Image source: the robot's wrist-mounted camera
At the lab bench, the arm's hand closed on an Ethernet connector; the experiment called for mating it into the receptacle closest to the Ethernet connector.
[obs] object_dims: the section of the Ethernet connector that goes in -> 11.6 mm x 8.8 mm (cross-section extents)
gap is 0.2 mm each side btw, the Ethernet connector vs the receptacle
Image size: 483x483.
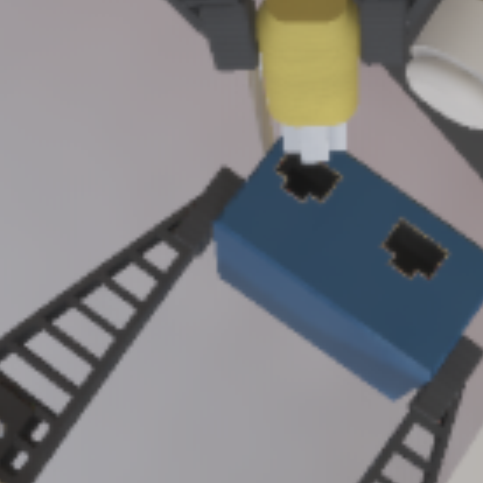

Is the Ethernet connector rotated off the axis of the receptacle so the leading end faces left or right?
Right
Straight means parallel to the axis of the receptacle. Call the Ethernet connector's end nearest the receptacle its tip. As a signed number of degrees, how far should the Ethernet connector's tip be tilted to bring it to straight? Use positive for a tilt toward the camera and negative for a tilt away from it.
-5.4°
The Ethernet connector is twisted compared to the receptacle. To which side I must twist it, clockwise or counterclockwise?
Clockwise
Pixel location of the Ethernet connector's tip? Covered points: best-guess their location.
(315, 136)
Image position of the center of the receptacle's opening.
(308, 173)
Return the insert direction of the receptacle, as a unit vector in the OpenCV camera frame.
[-0.10, 0.17, 0.98]
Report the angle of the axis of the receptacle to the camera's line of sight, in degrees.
17.7 degrees
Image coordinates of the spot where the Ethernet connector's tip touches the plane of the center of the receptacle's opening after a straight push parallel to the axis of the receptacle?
(307, 172)
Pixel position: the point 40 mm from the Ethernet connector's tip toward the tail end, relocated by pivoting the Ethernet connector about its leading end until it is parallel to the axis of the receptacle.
(333, 50)
